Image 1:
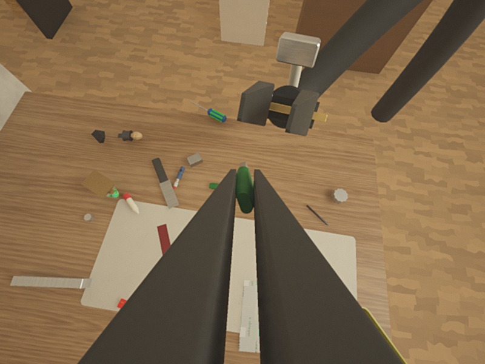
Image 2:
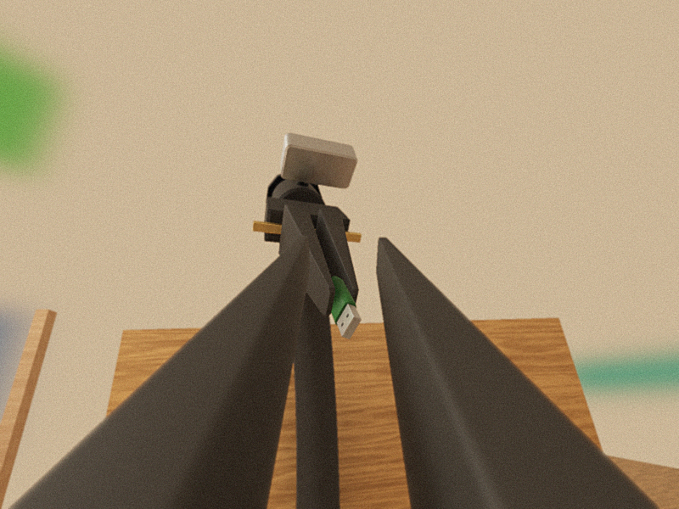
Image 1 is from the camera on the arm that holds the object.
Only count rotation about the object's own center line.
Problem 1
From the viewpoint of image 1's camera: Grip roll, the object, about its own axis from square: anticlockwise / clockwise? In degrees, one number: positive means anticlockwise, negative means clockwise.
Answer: 18
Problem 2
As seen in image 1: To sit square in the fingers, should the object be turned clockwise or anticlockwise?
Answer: Clockwise
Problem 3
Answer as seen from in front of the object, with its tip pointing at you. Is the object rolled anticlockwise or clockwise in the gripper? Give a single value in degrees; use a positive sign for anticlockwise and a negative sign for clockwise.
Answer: -18
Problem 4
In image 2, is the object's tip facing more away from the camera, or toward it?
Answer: Toward
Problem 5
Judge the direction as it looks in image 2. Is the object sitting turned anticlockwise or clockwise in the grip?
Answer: Clockwise
